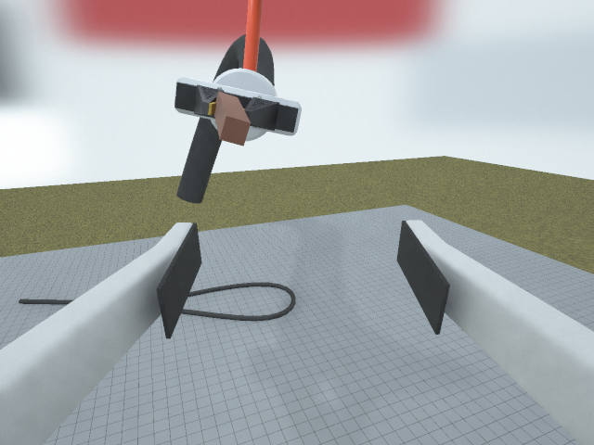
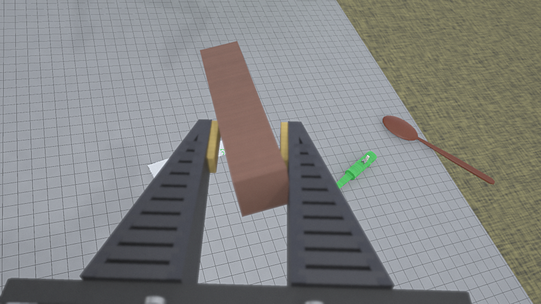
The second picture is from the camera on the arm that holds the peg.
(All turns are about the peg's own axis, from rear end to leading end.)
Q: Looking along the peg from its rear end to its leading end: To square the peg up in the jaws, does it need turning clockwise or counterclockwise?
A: Clockwise
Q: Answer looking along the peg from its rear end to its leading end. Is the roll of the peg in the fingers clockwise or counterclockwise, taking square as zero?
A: Counterclockwise
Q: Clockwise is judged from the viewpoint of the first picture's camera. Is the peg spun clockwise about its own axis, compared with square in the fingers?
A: Yes
